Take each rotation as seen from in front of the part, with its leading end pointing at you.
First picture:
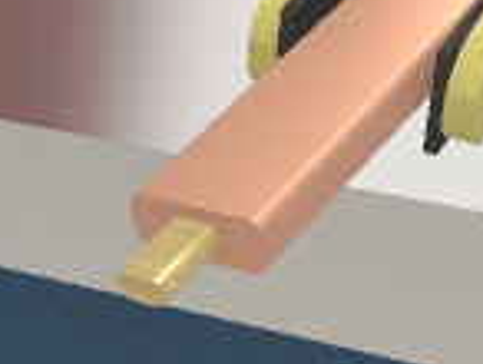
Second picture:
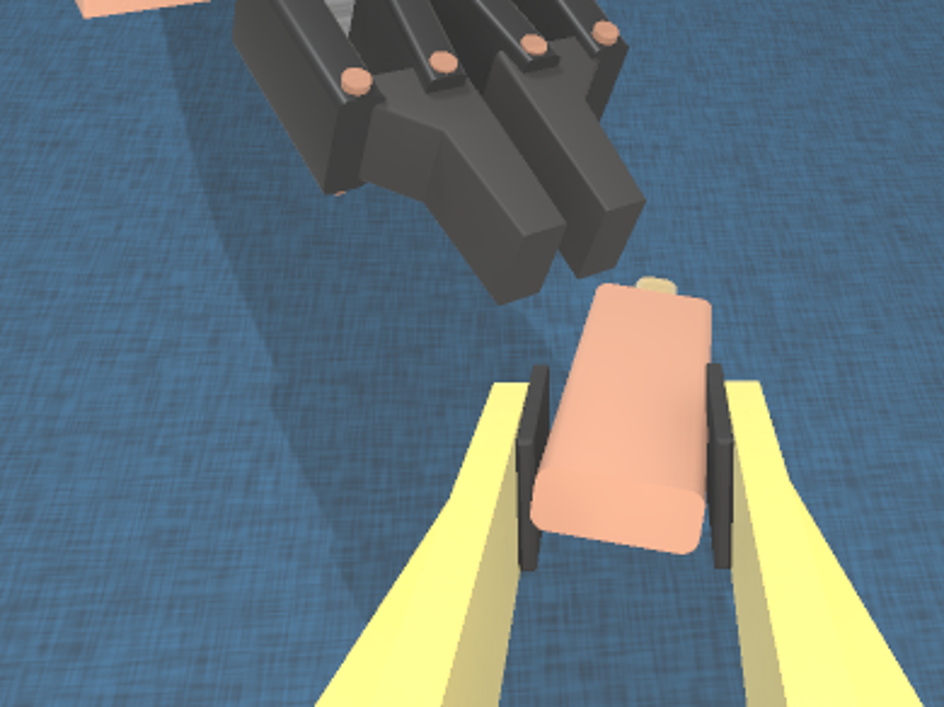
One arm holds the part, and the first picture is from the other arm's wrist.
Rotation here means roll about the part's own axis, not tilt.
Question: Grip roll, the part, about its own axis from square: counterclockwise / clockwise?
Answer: counterclockwise
